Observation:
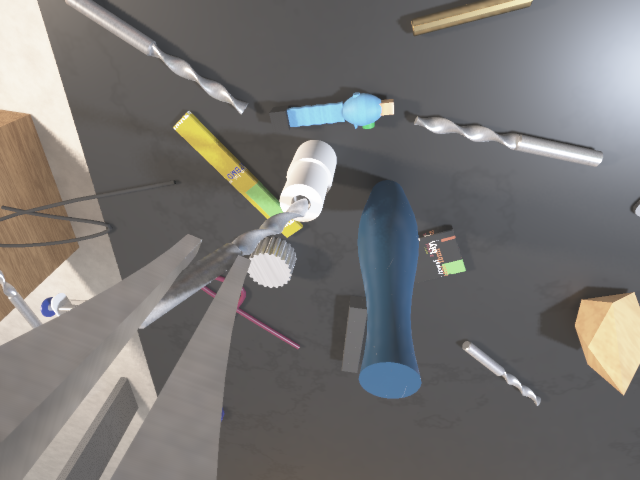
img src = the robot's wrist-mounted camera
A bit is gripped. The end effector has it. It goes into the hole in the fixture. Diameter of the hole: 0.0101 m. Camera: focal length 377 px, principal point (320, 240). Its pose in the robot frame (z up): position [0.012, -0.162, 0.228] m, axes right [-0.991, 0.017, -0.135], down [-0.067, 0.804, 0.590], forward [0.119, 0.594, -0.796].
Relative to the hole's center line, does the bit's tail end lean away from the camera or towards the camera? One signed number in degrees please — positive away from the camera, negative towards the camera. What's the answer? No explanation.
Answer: -3
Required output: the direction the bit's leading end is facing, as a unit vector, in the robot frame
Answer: [-0.33, 0.17, -0.93]
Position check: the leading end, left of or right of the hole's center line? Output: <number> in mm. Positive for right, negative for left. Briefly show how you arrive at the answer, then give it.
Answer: Leading end at (304, 206), hole at (300, 203)
Gap along the axis ≈ 1.1 mm
Pushed straight in, it lands at (305, 205)
Its miss has a component of 4.6 px right
Scale that way ≈ 1.85 px/mm
Offset = 4.6 / 1.85 = 2.5 mm
=> 2.5
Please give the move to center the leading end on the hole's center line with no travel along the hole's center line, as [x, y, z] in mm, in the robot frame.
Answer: [2.3, -0.7, 0.0]
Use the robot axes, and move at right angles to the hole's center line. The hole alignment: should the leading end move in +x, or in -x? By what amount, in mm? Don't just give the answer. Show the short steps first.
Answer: Move right ≈ -2.5 mm, along [-0.95, 0.31, 0.00]
Move away from the camera ≈ 0.0 mm, along [0.31, 0.95, 0.00]
x: -2.5 × -0.95 + 0.0 × 0.31 = 2.4 mm
=> +x, 2.4 mm
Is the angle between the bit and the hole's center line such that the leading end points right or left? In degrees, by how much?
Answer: right, 22 degrees
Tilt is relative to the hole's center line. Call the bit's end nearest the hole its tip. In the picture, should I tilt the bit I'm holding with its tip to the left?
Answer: Yes
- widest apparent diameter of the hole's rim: 19 px
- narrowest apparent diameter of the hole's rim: 16 px
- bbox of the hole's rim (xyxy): [291, 195, 310, 211]
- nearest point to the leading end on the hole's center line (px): (300, 204)
